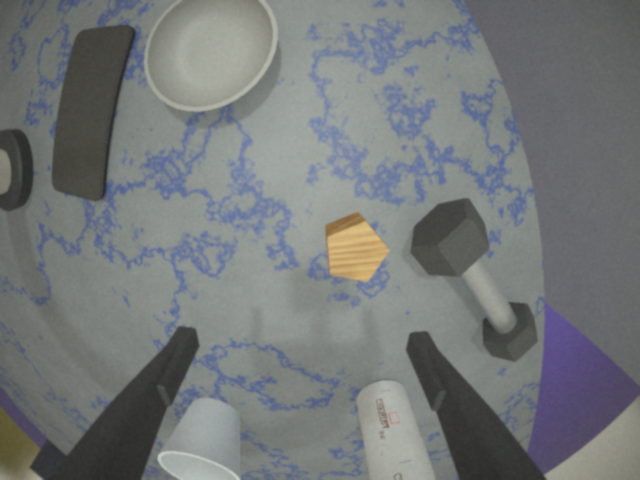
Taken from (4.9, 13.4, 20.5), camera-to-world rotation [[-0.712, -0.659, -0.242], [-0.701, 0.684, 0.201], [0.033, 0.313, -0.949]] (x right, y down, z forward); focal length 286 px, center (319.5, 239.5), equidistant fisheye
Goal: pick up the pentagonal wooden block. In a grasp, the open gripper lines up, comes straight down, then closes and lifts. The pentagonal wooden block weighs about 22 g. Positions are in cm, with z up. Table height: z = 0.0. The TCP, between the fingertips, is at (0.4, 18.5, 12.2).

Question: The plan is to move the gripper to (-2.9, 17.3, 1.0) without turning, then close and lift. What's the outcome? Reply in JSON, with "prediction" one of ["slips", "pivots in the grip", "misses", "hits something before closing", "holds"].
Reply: {"prediction": "holds"}
